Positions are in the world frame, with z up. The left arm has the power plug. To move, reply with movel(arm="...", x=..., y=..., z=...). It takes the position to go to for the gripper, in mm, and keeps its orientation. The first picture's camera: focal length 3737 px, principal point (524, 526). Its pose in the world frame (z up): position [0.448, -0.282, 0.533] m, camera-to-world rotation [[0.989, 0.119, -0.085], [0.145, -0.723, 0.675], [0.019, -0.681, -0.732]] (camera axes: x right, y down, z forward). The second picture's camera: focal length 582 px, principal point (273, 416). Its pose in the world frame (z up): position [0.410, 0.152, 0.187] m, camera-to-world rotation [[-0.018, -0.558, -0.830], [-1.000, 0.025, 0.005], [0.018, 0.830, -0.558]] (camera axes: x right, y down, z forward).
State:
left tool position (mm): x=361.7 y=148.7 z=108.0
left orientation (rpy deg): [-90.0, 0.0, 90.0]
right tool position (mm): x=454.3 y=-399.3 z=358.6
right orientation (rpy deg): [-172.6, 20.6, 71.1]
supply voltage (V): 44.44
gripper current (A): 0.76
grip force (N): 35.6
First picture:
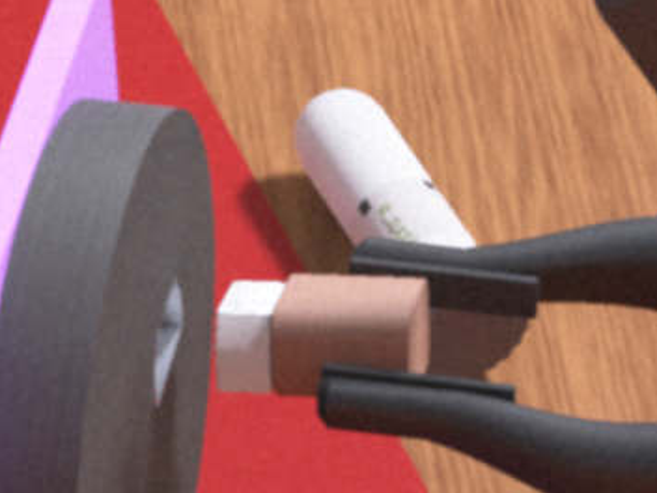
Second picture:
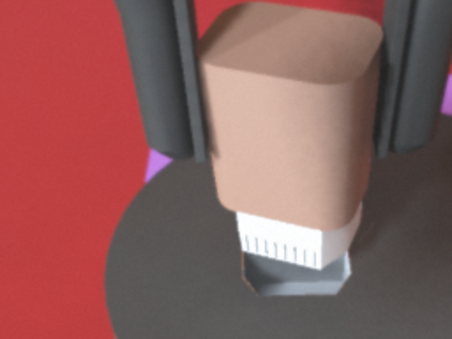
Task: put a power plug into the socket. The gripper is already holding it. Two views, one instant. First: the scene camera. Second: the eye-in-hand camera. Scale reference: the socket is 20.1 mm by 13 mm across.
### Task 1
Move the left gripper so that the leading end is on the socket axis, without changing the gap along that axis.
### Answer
movel(arm="left", x=361.7, y=148.1, z=105.9)
